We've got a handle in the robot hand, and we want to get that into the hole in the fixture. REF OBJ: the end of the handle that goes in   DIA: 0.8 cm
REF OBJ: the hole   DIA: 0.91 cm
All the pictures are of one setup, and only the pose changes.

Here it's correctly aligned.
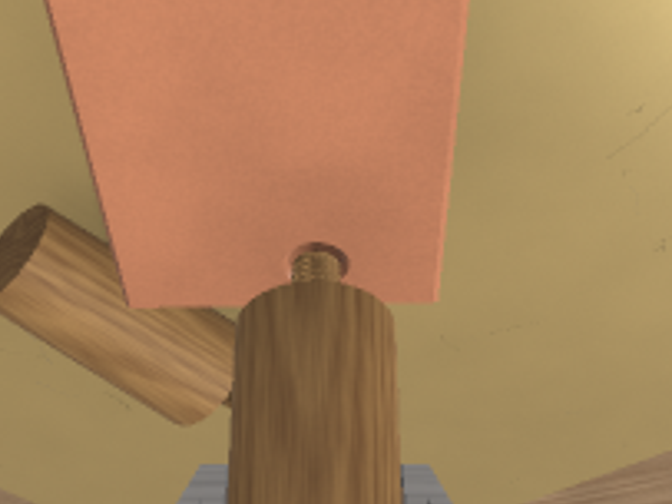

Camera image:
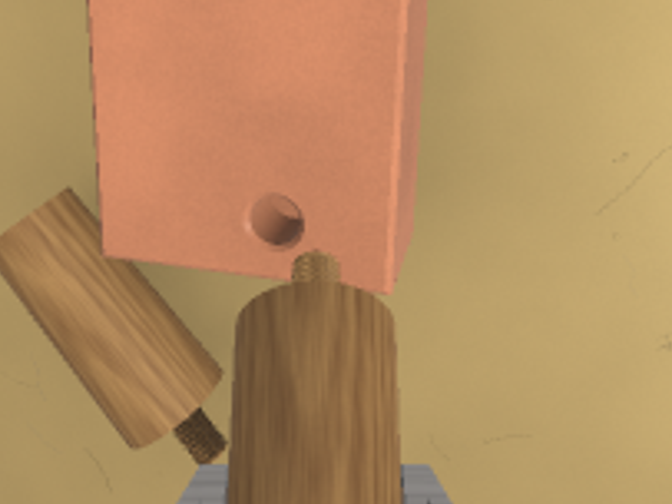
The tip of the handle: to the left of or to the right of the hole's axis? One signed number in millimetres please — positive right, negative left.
9
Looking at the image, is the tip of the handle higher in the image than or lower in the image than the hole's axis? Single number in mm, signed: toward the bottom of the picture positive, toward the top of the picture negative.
4
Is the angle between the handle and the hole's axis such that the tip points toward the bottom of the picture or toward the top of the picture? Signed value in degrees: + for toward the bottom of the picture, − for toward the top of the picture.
-23
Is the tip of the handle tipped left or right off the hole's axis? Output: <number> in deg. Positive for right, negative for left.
-12

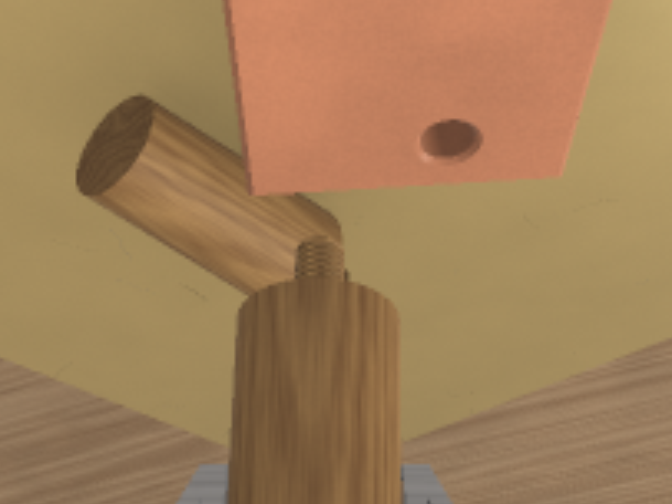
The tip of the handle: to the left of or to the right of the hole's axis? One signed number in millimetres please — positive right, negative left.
-23
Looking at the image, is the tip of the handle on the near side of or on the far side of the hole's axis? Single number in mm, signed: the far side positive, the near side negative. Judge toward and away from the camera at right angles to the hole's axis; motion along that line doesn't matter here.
8
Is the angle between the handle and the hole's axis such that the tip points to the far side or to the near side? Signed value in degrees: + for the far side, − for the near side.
1
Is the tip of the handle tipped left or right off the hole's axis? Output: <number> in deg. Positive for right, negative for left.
4

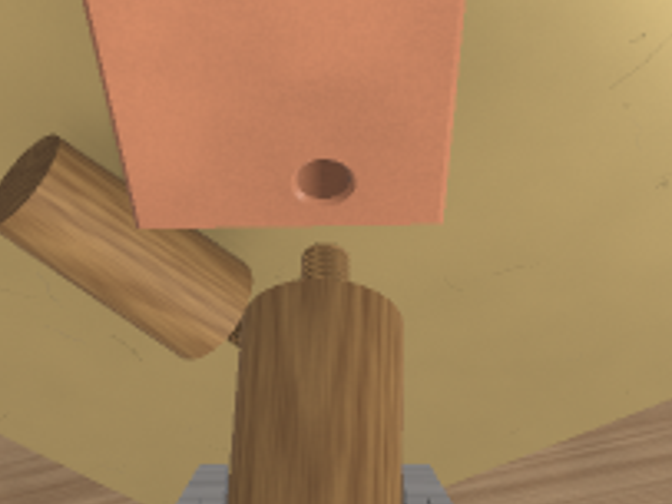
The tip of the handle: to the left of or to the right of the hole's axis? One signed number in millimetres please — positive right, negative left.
0
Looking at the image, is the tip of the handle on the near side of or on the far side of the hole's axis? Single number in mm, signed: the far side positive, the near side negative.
6
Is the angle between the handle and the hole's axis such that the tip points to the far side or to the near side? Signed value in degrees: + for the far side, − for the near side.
-4
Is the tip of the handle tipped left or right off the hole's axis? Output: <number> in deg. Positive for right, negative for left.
2

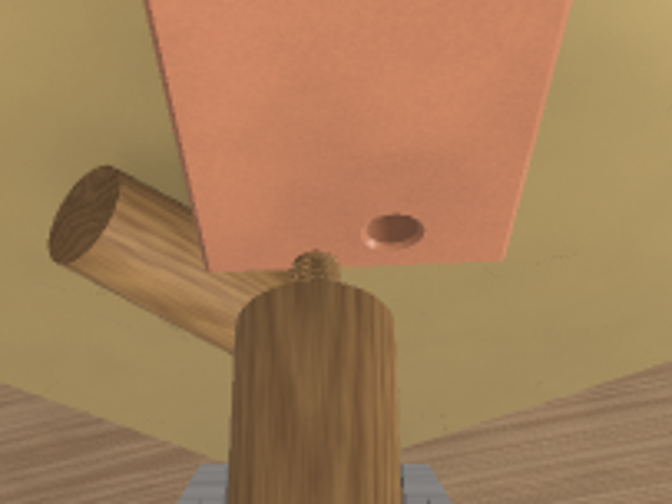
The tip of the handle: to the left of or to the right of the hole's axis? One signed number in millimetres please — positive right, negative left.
-13
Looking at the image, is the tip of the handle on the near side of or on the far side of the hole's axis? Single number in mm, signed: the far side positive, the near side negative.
-2
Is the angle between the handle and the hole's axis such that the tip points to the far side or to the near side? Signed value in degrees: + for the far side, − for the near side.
9
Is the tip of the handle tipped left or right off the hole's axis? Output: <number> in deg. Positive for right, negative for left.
1

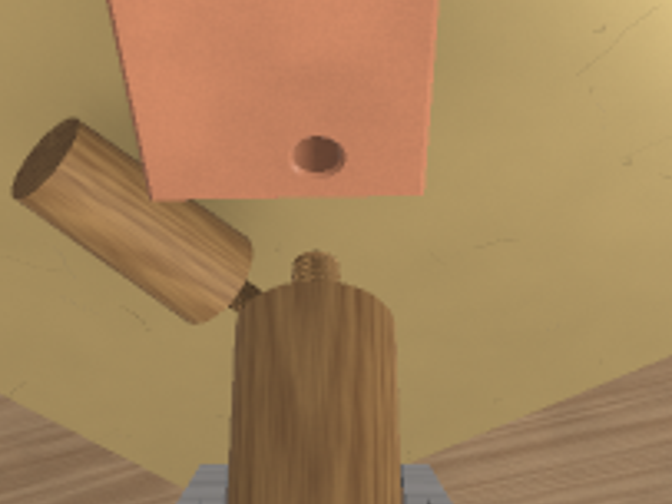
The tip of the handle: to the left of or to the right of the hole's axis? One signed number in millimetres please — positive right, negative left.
0
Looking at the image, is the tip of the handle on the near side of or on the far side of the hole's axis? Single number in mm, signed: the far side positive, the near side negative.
0
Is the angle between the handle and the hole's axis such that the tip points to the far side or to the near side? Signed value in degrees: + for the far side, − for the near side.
0
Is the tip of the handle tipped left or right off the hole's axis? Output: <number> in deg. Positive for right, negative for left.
0

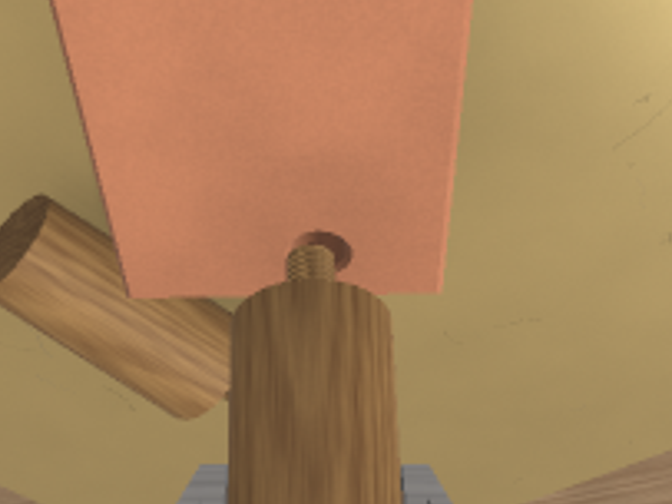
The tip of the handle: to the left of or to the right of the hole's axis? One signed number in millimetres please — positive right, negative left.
-1
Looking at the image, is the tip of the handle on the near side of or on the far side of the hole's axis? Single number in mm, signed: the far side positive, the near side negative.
1
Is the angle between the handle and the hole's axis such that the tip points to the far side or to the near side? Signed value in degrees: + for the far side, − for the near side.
-3
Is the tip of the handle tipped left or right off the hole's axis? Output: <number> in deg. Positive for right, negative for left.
-1

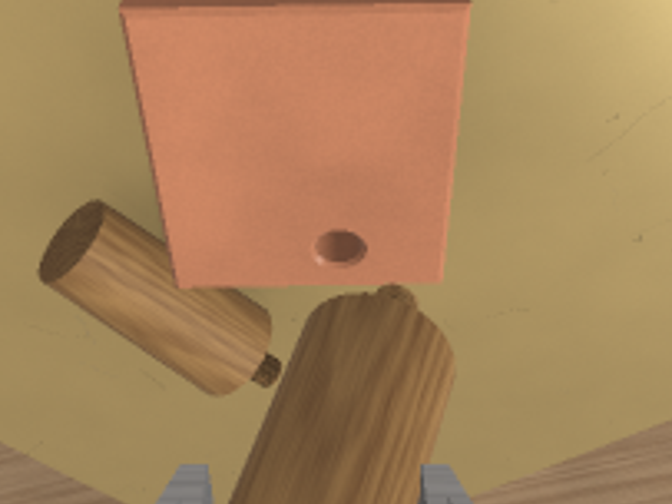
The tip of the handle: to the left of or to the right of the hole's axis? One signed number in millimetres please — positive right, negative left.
10
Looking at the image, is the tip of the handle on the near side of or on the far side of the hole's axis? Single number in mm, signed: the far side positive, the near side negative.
-9
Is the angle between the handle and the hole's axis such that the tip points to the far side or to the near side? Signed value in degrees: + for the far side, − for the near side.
12
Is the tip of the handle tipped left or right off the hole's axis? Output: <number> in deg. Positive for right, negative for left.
17
